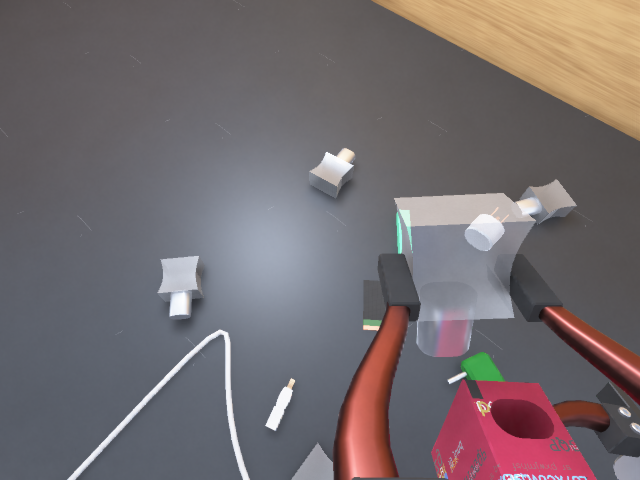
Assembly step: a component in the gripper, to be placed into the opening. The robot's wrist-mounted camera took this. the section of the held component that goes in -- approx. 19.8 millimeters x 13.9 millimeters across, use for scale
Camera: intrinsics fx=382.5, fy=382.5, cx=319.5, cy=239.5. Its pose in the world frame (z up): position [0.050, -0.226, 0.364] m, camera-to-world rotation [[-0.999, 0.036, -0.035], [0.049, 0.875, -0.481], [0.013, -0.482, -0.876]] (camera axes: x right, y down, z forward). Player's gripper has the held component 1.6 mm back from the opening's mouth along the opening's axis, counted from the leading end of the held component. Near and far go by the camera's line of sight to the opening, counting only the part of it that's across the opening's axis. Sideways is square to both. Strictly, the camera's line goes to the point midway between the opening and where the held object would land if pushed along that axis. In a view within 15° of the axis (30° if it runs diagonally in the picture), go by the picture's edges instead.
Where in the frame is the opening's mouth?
x=521, y=418

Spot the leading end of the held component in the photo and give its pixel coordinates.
x=442, y=344

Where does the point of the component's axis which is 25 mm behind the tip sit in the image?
x=448, y=291

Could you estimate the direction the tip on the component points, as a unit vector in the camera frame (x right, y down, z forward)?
[0.05, 0.89, 0.46]

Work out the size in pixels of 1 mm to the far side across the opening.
2.2

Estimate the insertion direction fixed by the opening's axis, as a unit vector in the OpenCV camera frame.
[-0.09, 0.85, 0.51]

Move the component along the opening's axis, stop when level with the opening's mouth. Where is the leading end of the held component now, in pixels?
x=441, y=347

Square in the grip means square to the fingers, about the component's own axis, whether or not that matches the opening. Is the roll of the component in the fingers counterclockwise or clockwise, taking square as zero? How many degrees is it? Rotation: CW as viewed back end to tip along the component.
clockwise, 0.1°

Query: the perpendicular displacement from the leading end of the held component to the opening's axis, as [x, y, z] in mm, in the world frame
[-17.4, 26.8, 13.3]

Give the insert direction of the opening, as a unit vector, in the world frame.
[0.11, 0.50, -0.86]

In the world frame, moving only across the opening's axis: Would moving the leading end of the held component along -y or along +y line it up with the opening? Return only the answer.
+y

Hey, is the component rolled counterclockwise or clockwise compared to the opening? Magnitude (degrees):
clockwise, 1.7°

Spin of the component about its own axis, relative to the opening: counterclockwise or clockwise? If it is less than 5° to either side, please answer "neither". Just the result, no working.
neither

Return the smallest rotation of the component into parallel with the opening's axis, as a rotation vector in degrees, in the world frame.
[-4, -7, -4]

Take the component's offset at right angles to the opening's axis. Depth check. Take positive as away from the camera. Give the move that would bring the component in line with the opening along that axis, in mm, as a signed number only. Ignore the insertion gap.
-12.3

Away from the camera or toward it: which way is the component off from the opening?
away

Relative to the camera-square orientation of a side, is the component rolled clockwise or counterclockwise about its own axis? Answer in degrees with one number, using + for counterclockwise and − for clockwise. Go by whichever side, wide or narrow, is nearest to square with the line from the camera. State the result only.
+19.6
